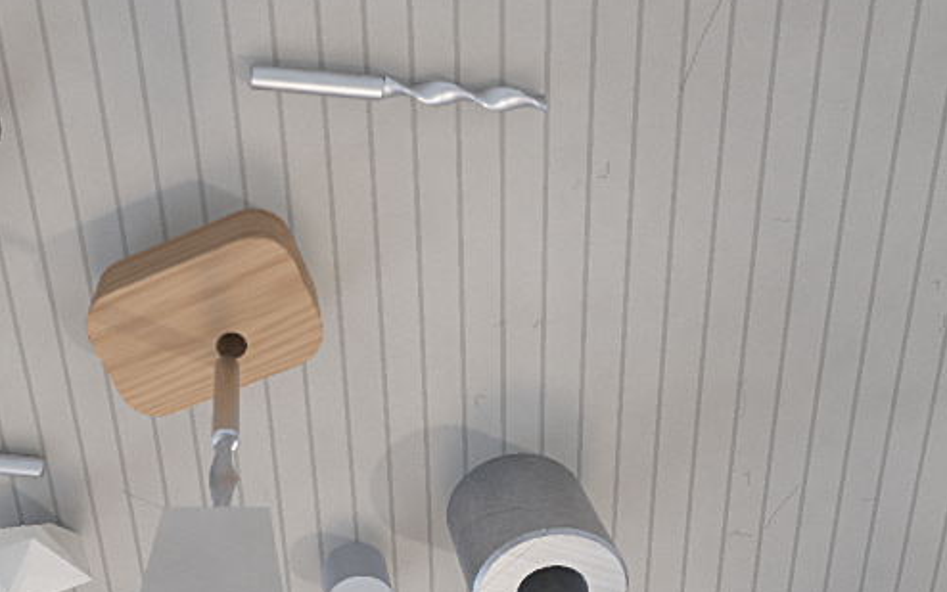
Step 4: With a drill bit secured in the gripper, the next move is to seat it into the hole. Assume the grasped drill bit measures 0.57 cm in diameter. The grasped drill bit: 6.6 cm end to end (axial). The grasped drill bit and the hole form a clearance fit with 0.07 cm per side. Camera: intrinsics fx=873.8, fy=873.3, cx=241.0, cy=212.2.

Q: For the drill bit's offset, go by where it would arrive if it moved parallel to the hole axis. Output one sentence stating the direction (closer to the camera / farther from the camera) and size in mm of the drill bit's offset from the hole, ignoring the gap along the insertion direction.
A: The drill bit is 4.0 mm farther from the camera.

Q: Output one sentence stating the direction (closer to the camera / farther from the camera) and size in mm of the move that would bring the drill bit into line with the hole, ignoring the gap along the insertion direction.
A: Move it 4.0 mm closer to the camera.

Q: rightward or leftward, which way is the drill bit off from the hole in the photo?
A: leftward
